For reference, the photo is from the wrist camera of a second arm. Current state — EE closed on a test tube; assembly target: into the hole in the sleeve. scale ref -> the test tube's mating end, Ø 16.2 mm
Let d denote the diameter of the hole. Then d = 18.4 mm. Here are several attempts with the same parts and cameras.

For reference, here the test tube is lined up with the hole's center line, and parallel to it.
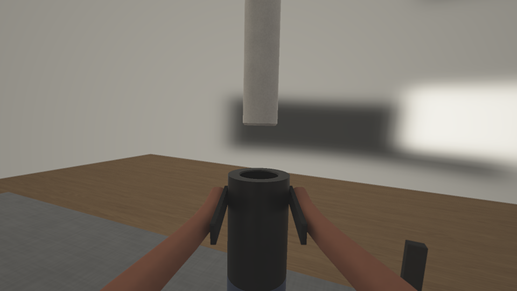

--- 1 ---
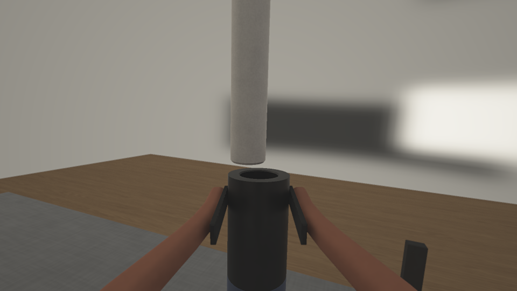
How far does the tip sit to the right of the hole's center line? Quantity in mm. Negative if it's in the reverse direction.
-5.3
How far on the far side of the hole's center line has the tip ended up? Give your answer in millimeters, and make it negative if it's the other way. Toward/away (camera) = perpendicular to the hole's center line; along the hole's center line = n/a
-3.7
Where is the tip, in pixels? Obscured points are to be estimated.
(247, 161)
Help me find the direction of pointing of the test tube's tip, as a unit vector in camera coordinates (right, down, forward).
[-0.03, 0.99, 0.16]

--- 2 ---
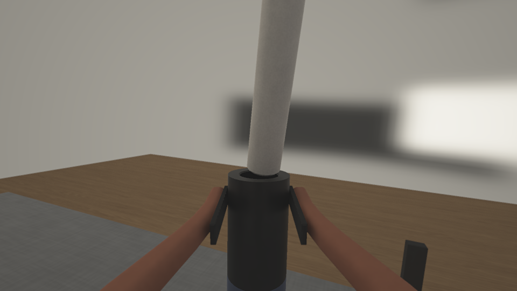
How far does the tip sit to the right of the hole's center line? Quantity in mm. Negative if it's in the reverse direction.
2.0
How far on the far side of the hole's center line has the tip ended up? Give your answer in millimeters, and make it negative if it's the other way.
0.9
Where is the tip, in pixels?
(263, 168)
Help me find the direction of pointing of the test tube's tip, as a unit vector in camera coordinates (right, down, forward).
[-0.10, 0.93, 0.36]
